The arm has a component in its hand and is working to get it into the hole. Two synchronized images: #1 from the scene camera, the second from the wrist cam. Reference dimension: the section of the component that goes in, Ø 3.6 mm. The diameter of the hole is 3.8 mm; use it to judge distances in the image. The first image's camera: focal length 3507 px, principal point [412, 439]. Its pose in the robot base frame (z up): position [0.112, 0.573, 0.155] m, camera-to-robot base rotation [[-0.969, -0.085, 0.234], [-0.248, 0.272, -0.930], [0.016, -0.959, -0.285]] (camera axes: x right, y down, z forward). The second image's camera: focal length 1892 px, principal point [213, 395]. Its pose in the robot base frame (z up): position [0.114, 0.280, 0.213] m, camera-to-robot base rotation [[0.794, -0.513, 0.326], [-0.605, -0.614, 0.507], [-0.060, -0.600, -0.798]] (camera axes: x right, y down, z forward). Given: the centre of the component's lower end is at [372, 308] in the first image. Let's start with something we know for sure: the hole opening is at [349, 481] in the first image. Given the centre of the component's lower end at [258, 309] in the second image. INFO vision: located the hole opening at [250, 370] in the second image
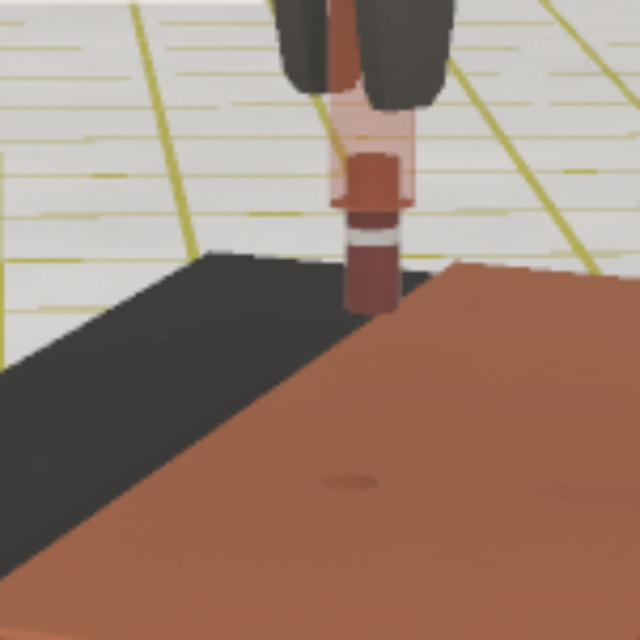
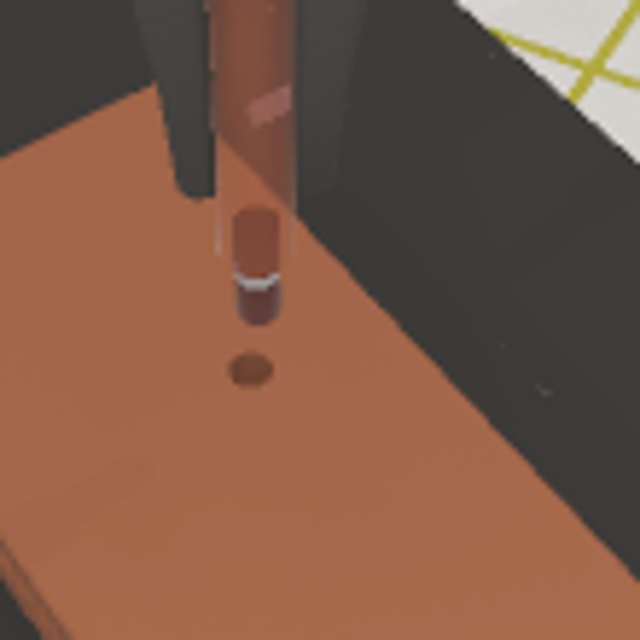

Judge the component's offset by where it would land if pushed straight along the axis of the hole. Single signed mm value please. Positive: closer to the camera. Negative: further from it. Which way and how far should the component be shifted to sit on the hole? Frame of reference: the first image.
2

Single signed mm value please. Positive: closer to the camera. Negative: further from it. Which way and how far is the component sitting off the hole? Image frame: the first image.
-2
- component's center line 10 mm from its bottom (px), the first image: [372, 158]
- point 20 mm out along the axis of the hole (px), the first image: [352, 184]
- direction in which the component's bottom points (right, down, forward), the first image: [0.00, 0.96, 0.27]
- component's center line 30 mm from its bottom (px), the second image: [250, 18]
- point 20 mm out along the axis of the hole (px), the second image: [238, 208]
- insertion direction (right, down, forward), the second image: [0.06, 0.60, 0.80]
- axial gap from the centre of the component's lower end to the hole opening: 11 mm
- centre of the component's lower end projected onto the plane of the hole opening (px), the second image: [263, 394]
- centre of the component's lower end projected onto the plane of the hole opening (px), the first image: [370, 471]

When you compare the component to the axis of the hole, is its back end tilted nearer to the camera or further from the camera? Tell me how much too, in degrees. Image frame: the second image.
0°

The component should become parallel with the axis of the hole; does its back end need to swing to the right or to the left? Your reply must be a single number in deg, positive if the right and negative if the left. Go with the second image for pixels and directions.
-1

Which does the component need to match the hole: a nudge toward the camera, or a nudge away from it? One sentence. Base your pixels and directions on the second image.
It needs a nudge away from the camera.

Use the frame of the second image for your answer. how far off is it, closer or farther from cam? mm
closer, 3 mm
